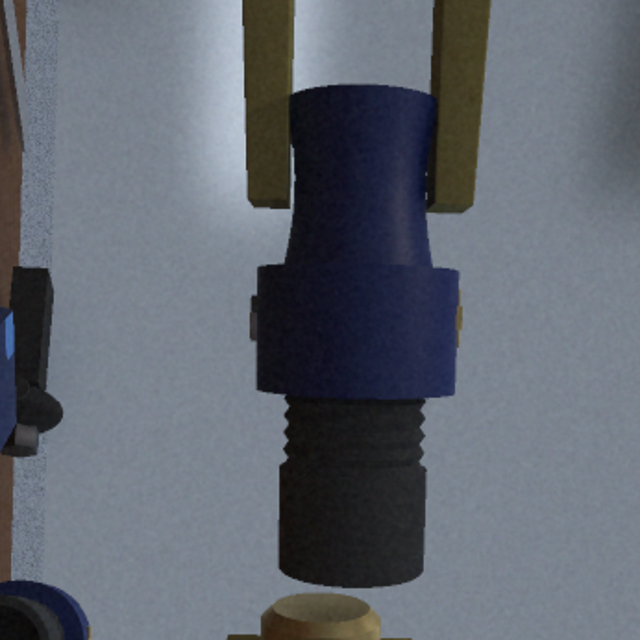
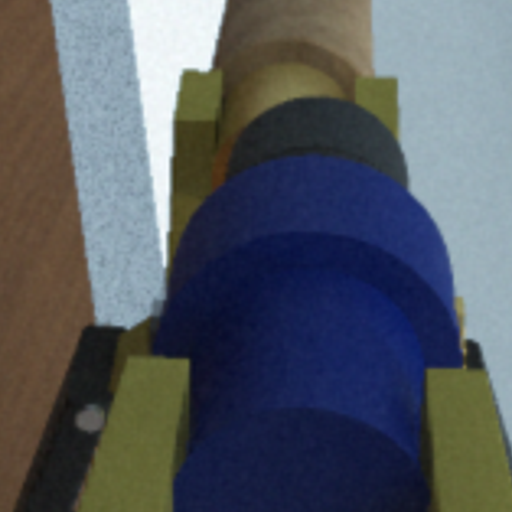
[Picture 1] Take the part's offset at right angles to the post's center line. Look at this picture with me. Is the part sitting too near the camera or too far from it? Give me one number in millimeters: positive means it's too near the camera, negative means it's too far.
-4 mm

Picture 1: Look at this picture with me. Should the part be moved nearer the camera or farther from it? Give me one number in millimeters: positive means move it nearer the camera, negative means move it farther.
+4 mm

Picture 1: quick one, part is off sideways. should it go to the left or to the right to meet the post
to the left
